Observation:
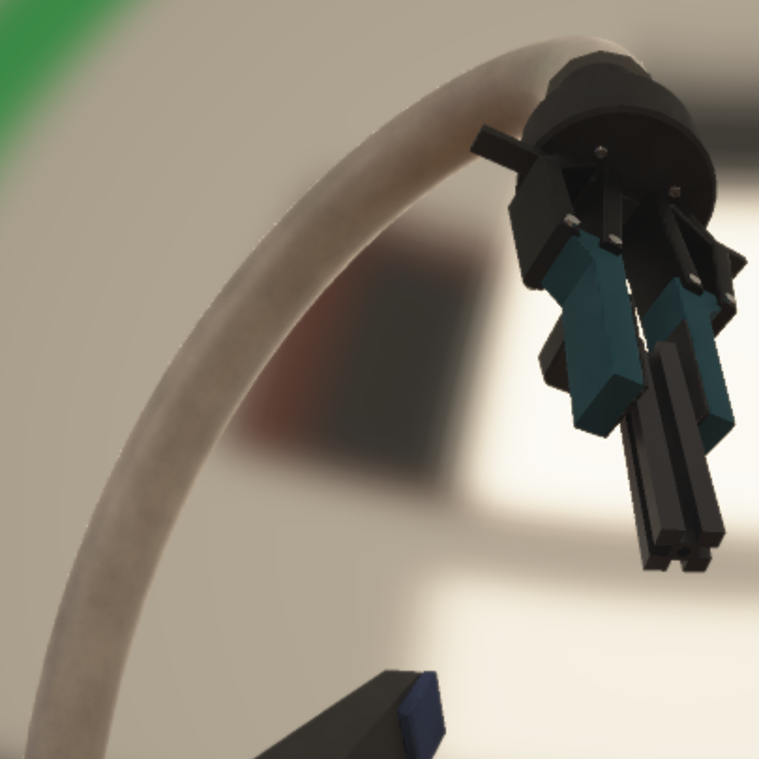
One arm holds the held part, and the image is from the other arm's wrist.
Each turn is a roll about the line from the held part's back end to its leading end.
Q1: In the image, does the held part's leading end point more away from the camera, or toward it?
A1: toward

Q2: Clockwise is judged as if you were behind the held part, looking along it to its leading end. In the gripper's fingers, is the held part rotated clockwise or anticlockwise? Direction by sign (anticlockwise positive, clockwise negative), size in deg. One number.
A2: -18

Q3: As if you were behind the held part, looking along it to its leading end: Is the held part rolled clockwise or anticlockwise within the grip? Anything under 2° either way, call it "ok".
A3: clockwise

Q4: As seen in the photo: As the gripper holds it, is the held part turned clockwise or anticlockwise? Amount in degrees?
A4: anticlockwise, 18°

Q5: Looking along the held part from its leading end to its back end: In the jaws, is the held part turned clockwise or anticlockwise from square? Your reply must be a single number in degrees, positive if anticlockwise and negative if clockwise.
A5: 18
